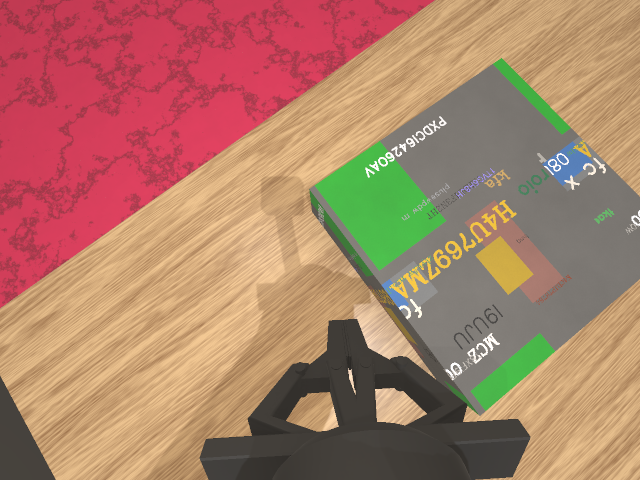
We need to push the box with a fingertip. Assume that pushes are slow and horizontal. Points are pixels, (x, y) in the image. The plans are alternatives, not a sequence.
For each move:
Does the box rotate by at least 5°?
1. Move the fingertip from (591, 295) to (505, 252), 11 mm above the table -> No.
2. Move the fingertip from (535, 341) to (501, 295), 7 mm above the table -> No.
